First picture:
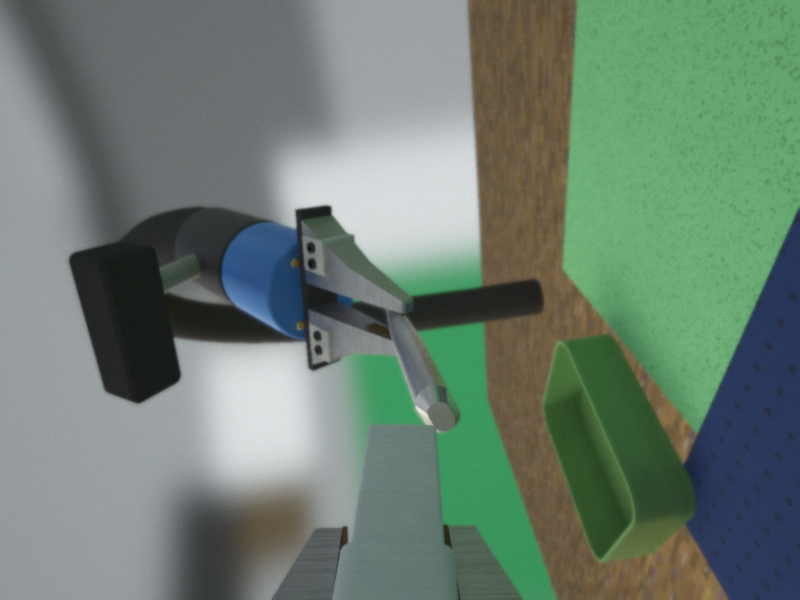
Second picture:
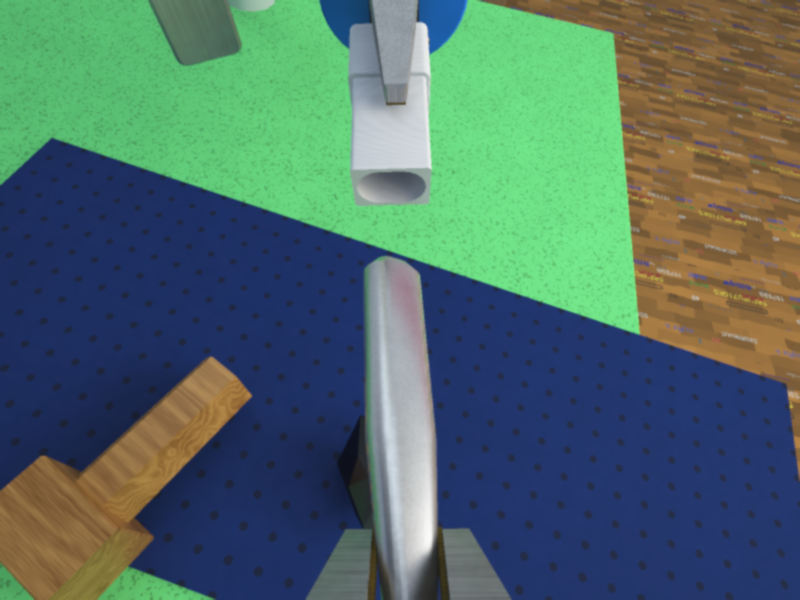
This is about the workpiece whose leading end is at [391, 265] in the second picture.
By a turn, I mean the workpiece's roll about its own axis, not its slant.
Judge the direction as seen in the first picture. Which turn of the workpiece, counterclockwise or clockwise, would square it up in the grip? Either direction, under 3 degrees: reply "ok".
clockwise
